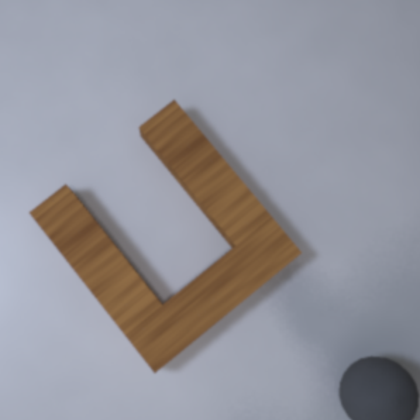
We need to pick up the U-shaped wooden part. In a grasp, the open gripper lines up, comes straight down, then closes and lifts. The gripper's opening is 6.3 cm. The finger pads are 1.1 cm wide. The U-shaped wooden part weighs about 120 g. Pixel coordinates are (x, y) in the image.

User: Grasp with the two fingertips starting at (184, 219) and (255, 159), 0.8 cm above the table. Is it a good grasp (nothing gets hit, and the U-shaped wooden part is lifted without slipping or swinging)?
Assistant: Yes.
